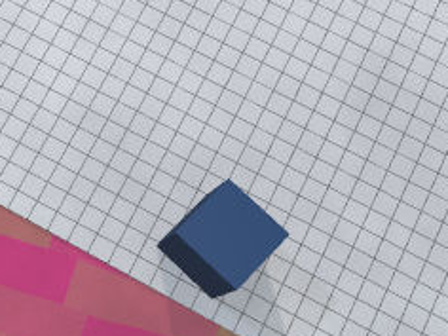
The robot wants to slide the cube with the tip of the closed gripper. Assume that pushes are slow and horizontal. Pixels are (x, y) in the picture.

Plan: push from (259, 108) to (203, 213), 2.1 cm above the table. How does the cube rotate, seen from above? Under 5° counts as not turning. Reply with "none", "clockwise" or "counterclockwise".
counterclockwise
